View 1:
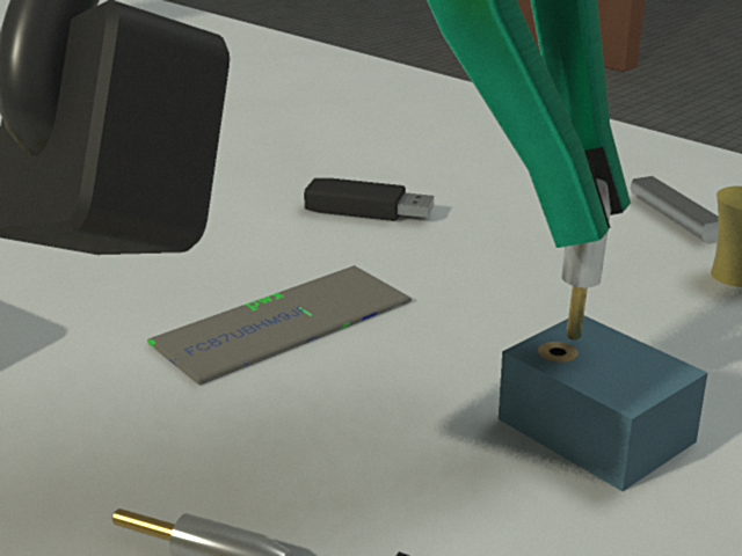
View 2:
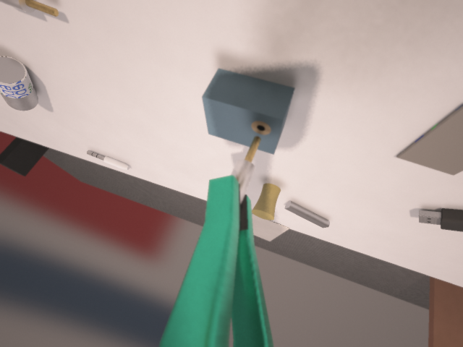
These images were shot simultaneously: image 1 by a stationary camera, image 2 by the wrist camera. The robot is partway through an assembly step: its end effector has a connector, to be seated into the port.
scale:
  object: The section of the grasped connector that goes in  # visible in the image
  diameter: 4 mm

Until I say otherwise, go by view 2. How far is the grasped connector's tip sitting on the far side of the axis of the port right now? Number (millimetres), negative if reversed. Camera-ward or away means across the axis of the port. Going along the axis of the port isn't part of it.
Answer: 5.7
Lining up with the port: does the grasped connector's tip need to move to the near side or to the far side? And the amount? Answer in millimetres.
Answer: Near side, 5.7 mm
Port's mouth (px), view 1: (557, 351)
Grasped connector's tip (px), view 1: (573, 337)
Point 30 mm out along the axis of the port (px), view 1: (566, 251)
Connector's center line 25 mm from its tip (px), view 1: (584, 254)
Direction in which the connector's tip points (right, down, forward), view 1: [-0.03, 0.89, 0.46]
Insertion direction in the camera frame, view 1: [0.00, 0.89, 0.46]
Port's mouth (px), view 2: (261, 128)
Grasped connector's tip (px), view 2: (257, 137)
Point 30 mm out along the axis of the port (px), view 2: (241, 176)
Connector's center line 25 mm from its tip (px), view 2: (241, 176)
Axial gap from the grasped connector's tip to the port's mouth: 2.4 mm
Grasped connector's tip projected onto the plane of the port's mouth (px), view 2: (259, 134)
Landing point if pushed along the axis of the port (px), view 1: (572, 345)
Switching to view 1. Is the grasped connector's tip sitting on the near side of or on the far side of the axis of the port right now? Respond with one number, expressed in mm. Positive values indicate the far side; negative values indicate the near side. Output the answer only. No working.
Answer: 4.3
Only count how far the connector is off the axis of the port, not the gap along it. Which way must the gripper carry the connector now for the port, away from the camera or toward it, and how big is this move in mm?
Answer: Toward the camera, 4.3 mm.
